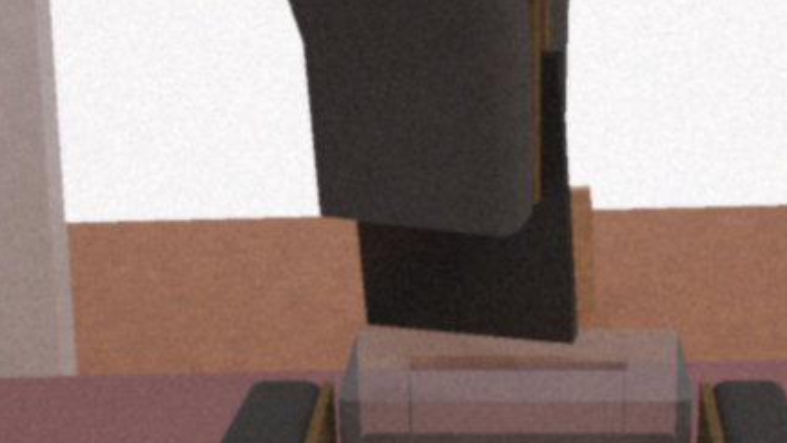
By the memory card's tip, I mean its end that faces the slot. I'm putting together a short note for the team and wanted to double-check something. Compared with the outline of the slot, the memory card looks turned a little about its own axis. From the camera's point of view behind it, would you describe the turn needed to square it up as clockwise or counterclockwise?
Counterclockwise

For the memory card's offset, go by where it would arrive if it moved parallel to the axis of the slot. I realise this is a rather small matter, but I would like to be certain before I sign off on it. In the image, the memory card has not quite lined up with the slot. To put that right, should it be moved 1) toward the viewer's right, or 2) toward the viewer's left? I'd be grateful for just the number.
1

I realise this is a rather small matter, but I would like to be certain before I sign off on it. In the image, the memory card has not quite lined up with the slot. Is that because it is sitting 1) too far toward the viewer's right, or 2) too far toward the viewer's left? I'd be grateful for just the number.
2

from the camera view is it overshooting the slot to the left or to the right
to the left

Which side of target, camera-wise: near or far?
Near.

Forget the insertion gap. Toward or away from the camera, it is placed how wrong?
Too much toward the camera

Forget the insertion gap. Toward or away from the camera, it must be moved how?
Away from the camera

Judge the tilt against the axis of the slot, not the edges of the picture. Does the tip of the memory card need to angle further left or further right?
Further left
